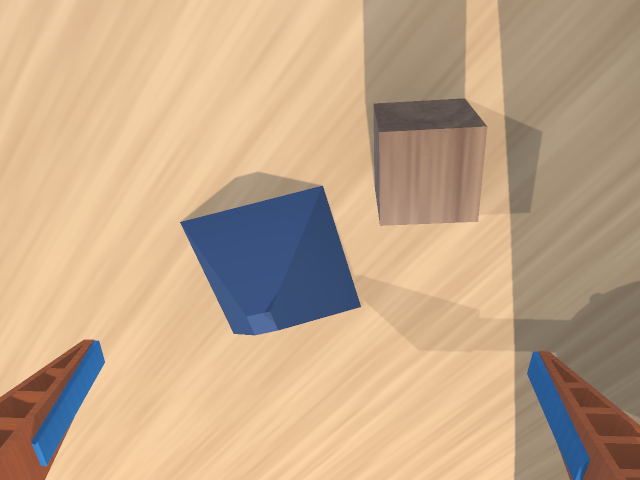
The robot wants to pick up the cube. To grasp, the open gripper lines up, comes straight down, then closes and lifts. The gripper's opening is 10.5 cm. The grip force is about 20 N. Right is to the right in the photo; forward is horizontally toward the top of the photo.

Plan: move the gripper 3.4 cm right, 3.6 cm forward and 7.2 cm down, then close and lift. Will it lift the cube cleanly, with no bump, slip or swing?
Yes.
